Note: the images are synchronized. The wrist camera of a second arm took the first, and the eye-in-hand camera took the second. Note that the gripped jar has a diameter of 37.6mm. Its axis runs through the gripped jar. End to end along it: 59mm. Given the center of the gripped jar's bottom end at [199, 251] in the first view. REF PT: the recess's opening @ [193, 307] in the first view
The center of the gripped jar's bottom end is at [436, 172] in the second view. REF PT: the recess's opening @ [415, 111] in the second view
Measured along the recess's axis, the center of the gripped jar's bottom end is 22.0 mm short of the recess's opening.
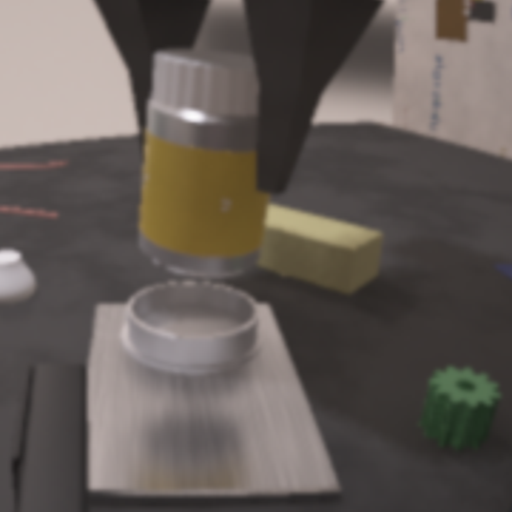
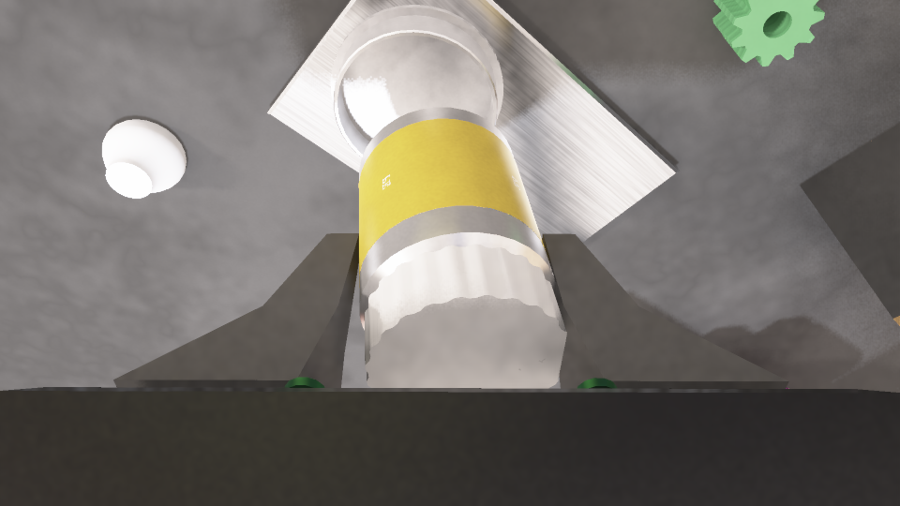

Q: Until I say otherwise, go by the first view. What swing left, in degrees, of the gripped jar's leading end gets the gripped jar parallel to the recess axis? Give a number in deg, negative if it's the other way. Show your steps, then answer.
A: Leading end at [199, 251]
50 mm back along its center line: [216, 90]
If it were straight, that would be at [201, 87]
The difference has a component of 14.8 px right
At about 3.52 px/mm, that's 14.8 / 3.52 = 4.2 mm
Its rear end leans asin(4.2 / 50) = 5° that way, so its leading end points left
Final answer: -5
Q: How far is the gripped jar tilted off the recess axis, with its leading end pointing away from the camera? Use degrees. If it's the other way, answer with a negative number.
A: 4
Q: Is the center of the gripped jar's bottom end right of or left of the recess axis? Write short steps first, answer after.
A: Leading end at [199, 251], recess at [193, 307]
Gap along the axis ≈ 22.0 mm
Pushed straight in, it lands at [197, 316]
Its miss has a component of 4.1 px right
Scale that way ≈ 3.06 px/mm
Offset = 4.1 / 3.06 = 1.3 mm
Final answer: right
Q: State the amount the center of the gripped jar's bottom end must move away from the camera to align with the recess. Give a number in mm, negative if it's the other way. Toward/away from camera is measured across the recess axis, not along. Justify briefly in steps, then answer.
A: The first view: leading end at [199, 251], recess at [193, 307]
The second view: leading end at [436, 172], recess at [415, 111]
Let g be the gap along the axis, d the offset away from the first view's camera, and s the offset to the right in the first view
s ≈ 1.3 mm
In the first view it looks 17.0 mm out along the axis: 0.91 g + 0.42 d = 17.0
In the second view it looks 13.9 mm out along the axis: 0.49 g - 0.55 d - 0.67 s = 13.9
Solving: g = 22.0 mm, d = -7.2 mm
Final answer: 7.2
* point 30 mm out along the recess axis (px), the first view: [195, 220]
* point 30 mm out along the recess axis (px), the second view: [409, 177]
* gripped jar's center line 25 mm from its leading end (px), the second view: [447, 239]
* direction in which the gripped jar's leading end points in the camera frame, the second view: [-0.11, -0.67, 0.74]
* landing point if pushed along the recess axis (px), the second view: [438, 125]
